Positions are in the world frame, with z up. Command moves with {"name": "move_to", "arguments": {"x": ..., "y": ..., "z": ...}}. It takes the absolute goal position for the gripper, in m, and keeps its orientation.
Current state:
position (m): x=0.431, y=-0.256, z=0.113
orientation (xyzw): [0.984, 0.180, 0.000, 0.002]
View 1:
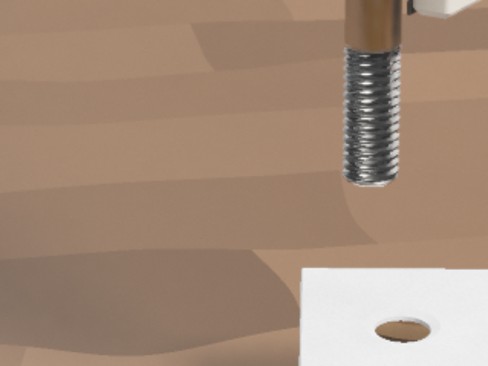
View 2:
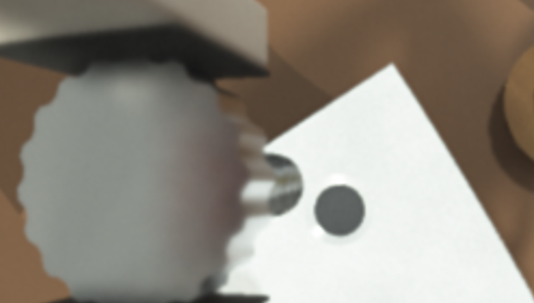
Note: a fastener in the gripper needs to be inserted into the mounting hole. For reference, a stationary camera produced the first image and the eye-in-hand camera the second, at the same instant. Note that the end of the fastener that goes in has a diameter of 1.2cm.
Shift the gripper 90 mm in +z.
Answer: {"name": "move_to", "arguments": {"x": 0.431, "y": -0.256, "z": 0.203}}
